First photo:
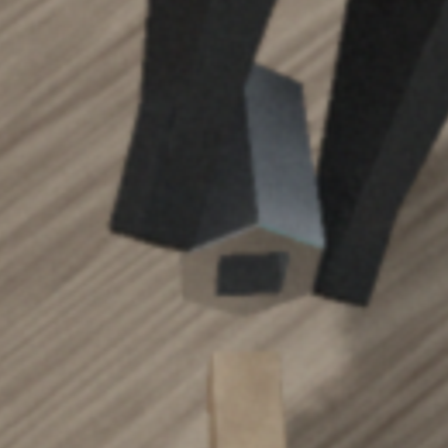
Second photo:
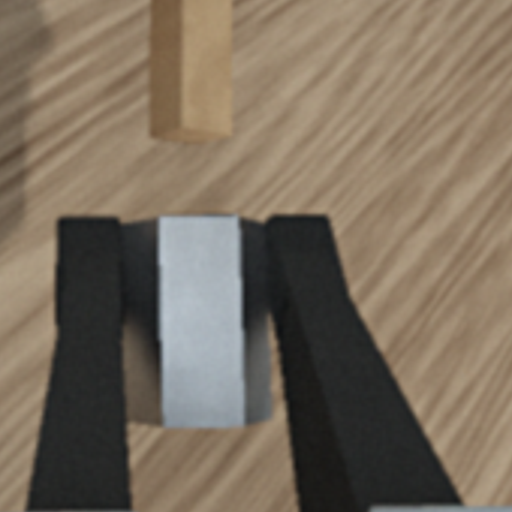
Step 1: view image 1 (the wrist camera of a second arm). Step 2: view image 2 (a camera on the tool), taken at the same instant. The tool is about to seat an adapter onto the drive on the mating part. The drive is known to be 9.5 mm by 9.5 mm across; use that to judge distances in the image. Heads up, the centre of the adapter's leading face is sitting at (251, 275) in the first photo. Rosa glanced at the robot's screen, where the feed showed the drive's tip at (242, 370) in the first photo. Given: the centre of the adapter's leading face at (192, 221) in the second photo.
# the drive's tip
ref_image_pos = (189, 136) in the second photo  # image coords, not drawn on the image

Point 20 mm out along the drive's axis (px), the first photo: (235, 251)
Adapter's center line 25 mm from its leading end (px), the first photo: (236, 133)
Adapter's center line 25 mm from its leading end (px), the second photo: (196, 393)
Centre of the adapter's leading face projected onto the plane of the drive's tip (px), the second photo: (193, 131)
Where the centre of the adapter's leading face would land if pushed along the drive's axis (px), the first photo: (256, 358)
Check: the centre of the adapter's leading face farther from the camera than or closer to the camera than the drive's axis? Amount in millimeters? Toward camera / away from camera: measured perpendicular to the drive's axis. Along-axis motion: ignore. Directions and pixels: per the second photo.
Closer, 3.6 mm
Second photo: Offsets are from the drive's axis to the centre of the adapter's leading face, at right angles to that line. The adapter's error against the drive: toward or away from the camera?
Toward
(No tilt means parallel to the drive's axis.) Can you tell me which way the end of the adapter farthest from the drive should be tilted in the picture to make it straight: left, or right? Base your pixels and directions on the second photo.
Left
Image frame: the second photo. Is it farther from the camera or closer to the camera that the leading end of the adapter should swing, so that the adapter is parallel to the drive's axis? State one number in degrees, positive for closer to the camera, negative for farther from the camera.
-1.1
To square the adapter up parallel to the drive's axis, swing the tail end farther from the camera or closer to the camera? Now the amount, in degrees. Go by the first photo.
Farther, 0.4 degrees
